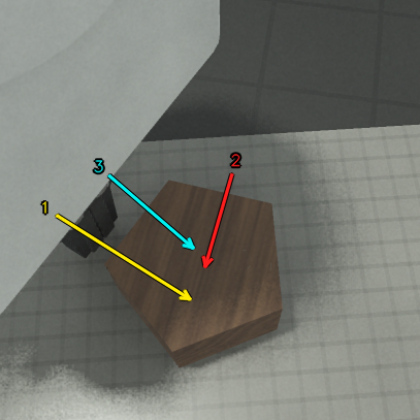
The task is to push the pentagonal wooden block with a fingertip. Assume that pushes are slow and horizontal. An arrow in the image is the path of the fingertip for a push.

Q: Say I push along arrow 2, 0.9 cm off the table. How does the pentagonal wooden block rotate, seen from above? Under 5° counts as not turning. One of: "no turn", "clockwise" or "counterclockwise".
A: no turn
